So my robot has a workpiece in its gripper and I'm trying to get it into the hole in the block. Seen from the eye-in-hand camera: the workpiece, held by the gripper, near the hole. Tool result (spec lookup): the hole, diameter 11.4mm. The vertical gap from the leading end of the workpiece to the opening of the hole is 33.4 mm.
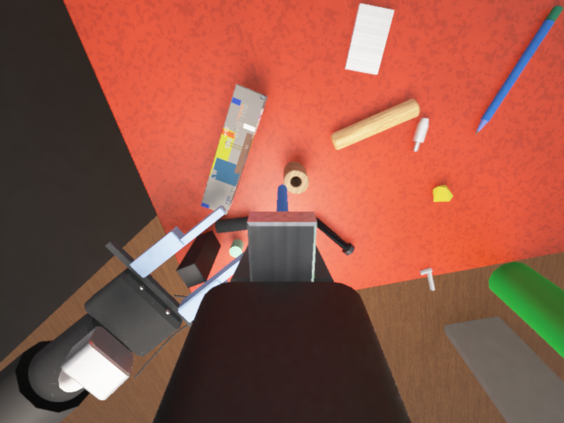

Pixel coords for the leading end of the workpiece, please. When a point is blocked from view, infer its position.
x=282, y=183
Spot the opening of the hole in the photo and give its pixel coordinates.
x=296, y=181
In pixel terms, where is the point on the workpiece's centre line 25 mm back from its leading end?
x=282, y=192
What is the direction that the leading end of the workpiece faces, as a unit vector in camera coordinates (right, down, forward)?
[0.00, -0.38, 0.92]
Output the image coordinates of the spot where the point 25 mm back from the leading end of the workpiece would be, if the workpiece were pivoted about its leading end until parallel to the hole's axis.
x=282, y=192
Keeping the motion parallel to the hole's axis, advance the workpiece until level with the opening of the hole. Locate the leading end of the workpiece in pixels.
x=282, y=174
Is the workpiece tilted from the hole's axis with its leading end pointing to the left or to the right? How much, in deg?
0°
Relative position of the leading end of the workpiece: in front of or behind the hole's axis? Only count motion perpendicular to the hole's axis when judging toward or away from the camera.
in front
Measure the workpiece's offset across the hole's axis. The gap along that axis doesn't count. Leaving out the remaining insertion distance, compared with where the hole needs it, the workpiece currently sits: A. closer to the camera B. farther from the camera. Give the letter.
A
